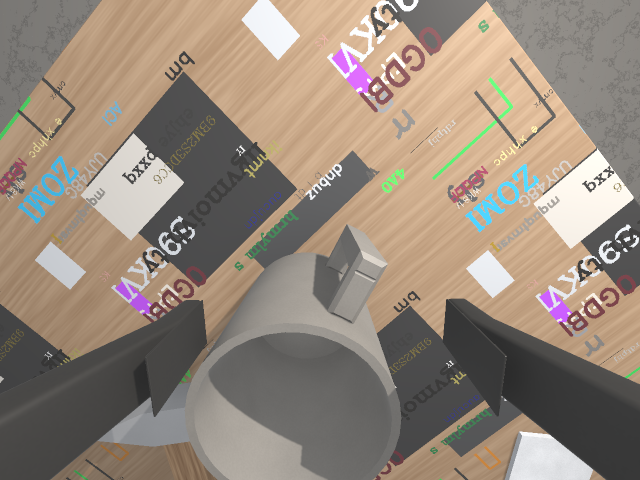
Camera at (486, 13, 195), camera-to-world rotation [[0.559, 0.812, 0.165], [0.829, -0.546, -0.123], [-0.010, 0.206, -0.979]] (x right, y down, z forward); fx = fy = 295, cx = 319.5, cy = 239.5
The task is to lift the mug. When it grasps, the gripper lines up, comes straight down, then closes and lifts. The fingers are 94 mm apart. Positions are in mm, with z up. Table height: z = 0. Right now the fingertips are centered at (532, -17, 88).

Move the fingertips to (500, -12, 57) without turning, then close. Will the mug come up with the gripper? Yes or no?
Yes
